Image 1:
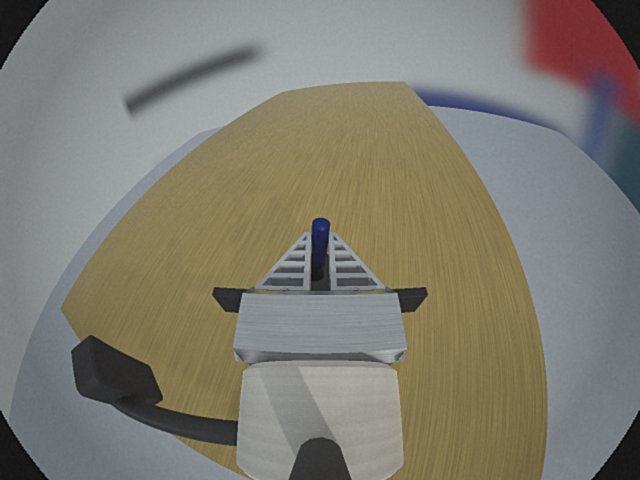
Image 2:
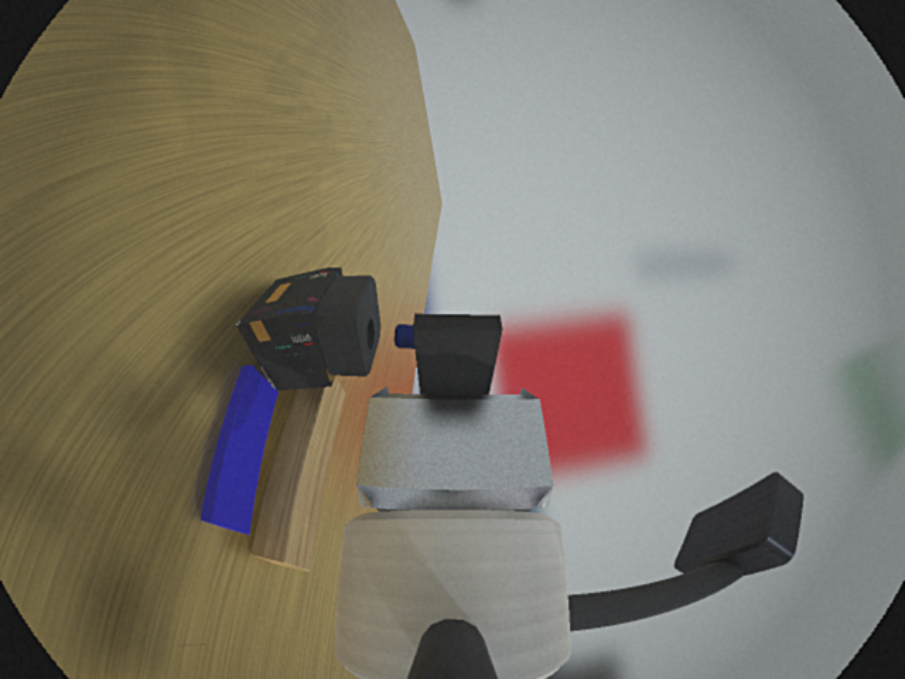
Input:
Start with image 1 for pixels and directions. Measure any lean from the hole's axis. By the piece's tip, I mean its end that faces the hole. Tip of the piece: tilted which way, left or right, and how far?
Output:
3° to the left

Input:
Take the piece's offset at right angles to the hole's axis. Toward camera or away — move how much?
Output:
1.7 mm toward the camera.

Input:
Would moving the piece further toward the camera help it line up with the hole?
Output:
Yes

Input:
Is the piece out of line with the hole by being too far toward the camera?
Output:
No

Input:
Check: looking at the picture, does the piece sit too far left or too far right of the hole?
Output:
Too far right

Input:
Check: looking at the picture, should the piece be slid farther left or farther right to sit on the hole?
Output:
Farther left
